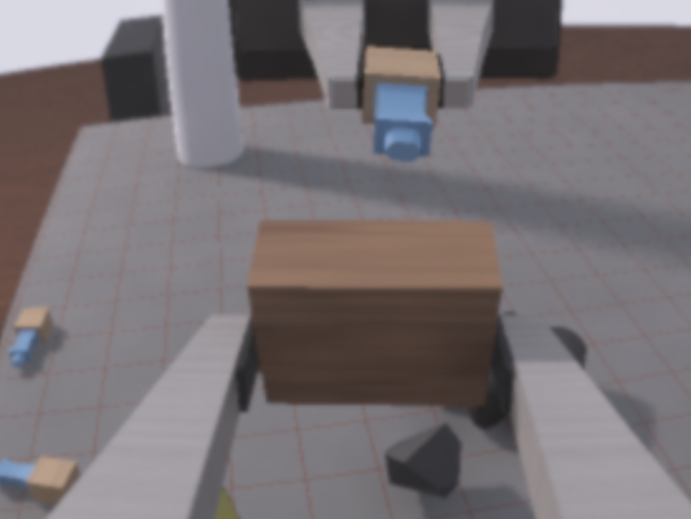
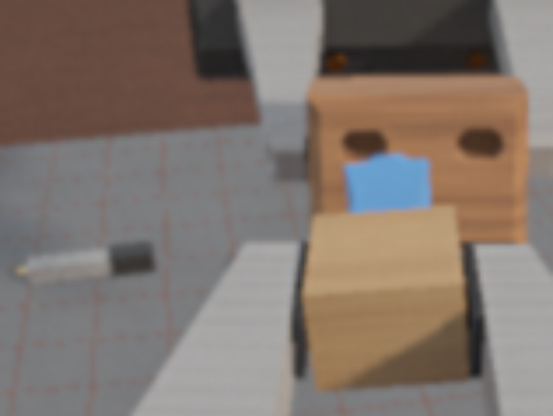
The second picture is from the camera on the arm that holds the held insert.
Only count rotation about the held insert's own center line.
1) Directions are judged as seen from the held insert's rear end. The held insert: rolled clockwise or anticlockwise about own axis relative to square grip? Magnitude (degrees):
5° anticlockwise

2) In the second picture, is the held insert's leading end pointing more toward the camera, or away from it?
Away
